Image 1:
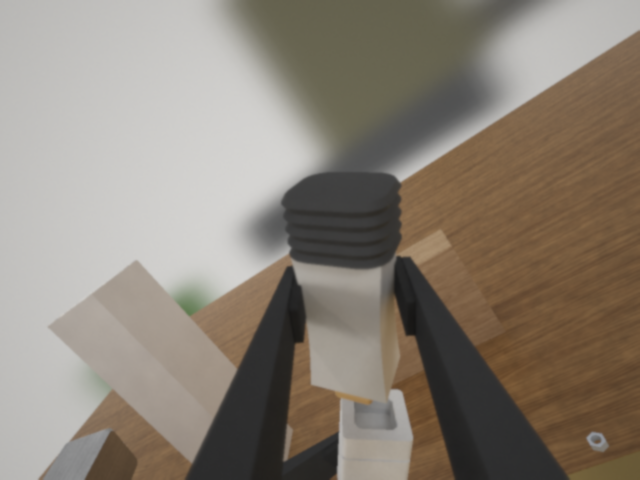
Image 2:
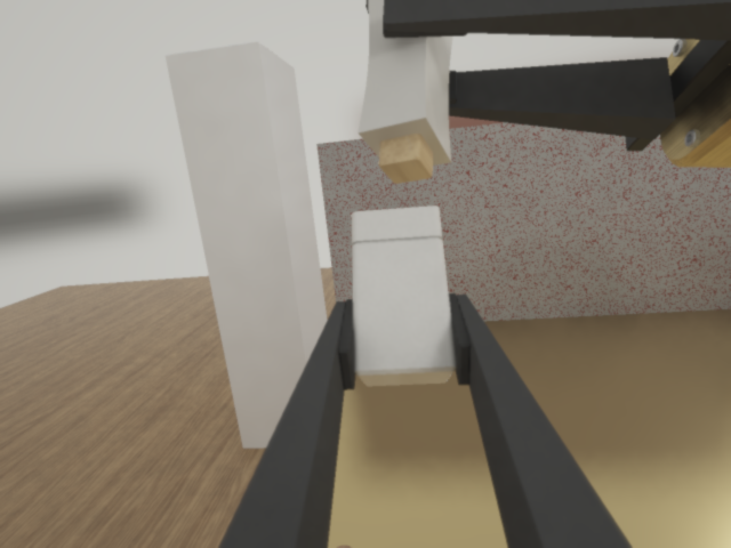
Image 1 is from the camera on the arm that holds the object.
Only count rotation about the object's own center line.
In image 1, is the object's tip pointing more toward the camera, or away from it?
away
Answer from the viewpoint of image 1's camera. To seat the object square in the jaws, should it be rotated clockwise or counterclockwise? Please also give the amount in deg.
21 degrees counterclockwise
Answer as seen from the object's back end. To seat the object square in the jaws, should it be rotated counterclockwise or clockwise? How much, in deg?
21 degrees counterclockwise
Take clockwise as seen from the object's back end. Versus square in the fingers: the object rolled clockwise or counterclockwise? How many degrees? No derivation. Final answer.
21 degrees clockwise
